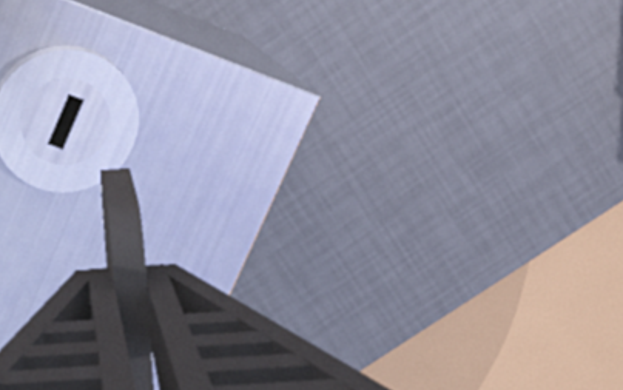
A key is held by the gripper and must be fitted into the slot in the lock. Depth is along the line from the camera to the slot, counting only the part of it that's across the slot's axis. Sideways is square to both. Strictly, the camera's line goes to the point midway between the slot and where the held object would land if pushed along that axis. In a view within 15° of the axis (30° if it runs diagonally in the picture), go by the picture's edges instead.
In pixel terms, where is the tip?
[110, 204]

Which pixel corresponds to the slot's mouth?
[65, 121]

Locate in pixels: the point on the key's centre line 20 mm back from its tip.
[119, 252]

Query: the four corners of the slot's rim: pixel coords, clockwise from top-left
[68, 93], [84, 99], [63, 149], [47, 144]

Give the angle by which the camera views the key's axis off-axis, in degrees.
17

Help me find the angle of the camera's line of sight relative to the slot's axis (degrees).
18

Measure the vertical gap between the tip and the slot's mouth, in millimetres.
35.8

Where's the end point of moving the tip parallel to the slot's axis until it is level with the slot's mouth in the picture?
[71, 130]

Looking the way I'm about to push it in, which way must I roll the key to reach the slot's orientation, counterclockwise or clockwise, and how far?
Clockwise, 27°.

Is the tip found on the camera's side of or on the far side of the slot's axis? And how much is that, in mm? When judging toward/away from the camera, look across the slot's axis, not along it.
1.7 mm to the far side

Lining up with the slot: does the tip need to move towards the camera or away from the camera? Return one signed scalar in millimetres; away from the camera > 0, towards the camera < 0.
-1.7

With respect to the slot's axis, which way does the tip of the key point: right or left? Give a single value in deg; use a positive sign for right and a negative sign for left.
+5

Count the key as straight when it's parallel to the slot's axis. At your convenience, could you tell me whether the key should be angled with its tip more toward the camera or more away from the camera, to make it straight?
Toward

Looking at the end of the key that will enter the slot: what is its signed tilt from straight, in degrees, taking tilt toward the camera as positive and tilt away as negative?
-6°
